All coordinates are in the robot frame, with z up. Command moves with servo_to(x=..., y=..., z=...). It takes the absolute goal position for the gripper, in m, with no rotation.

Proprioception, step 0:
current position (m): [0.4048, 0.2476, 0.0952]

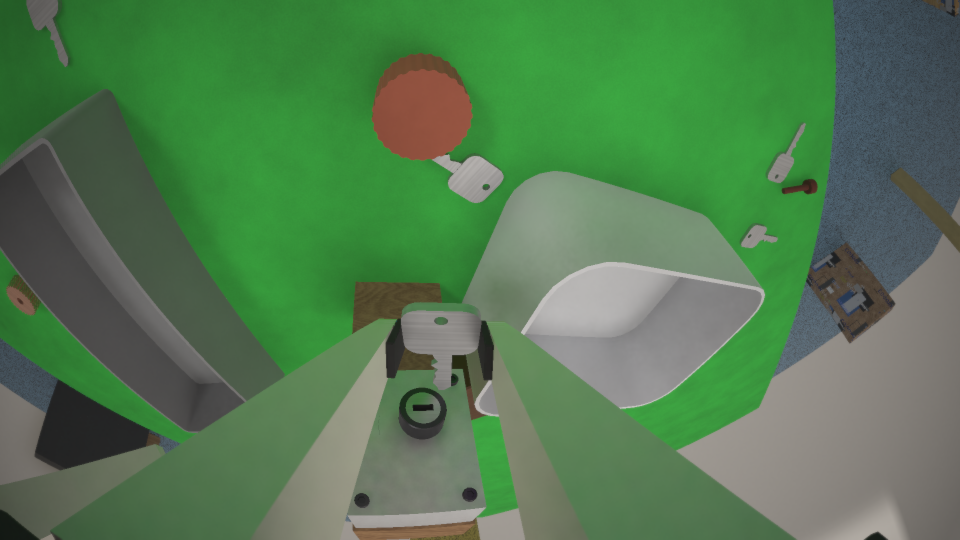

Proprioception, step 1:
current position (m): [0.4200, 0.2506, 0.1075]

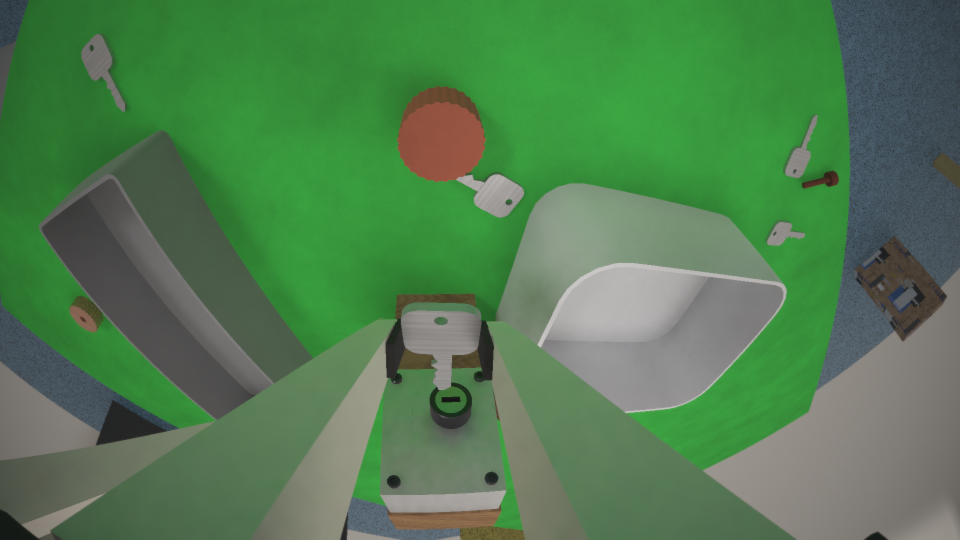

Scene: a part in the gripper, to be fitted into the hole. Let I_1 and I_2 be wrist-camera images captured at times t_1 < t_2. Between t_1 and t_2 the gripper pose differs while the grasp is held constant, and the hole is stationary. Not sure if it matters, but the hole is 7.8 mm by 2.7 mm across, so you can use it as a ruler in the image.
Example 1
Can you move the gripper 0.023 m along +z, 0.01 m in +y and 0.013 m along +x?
servo_to(x=0.4330, y=0.2606, z=0.1305)
